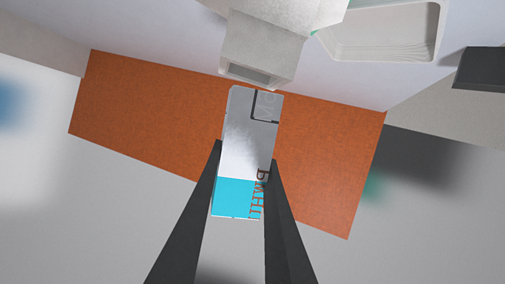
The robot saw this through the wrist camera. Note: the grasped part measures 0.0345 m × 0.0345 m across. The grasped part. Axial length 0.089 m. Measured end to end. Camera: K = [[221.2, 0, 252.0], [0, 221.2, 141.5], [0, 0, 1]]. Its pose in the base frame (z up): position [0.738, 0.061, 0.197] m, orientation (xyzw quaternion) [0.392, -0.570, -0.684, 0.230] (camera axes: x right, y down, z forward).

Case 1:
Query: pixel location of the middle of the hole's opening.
(251, 76)
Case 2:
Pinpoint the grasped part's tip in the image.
(254, 91)
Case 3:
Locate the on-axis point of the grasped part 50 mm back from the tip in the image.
(242, 158)
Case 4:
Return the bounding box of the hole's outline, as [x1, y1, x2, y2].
[227, 63, 279, 87]
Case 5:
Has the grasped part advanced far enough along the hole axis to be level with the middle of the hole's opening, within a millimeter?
no
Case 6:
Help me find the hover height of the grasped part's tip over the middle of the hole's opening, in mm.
12.5 mm
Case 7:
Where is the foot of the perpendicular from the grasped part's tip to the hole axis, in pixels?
(246, 92)
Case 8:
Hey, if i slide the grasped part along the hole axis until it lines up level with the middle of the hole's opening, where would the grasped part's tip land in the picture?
(259, 74)
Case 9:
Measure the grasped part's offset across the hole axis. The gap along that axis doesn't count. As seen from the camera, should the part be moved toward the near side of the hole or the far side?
far
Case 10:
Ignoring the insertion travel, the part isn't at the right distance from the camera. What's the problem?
It's too close to the camera.
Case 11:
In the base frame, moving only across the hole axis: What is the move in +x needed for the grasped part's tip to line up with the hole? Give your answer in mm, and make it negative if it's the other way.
-6.3
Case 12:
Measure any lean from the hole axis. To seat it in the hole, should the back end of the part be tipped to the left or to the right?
left
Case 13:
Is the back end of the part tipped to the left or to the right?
right
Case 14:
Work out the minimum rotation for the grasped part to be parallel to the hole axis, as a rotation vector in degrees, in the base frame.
[-1, 7, 0]
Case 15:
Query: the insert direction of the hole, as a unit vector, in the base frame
[0.00, 0.00, -1.00]
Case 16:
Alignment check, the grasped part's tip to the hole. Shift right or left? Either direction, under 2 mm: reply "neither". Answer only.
left
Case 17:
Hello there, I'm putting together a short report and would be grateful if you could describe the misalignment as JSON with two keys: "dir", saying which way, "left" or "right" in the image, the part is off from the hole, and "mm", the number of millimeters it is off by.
{"dir": "right", "mm": 5.6}
